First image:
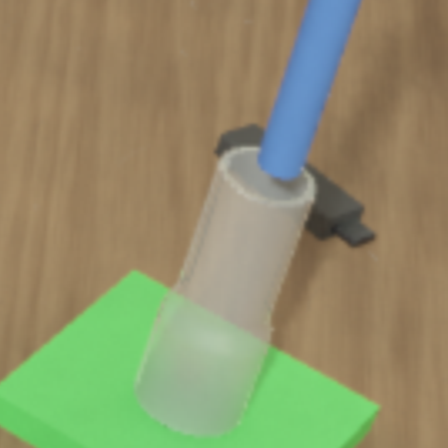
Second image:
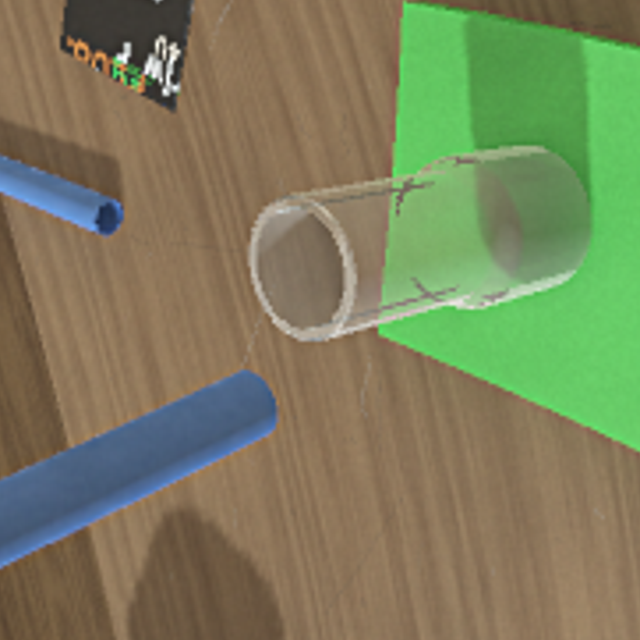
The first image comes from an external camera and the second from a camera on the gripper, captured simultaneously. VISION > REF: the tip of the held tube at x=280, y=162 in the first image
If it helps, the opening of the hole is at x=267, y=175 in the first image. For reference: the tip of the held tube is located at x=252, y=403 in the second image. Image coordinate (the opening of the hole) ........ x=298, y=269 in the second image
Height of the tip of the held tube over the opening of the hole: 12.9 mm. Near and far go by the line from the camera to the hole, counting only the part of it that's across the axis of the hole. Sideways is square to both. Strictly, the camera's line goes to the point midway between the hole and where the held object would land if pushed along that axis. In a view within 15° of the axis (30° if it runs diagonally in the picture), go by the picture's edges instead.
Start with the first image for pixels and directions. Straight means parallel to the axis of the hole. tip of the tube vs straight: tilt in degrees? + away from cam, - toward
+7°
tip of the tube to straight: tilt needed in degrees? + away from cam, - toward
-7°
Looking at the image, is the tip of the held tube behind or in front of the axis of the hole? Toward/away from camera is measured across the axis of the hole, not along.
In front
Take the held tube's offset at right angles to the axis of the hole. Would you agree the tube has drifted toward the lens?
Yes
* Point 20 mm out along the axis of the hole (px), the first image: x=297, y=91
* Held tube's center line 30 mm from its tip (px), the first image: x=321, y=39
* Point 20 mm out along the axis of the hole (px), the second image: x=188, y=294
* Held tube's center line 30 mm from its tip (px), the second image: x=70, y=490
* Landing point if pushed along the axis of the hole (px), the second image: x=320, y=382
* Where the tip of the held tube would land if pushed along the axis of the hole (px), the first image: x=260, y=217
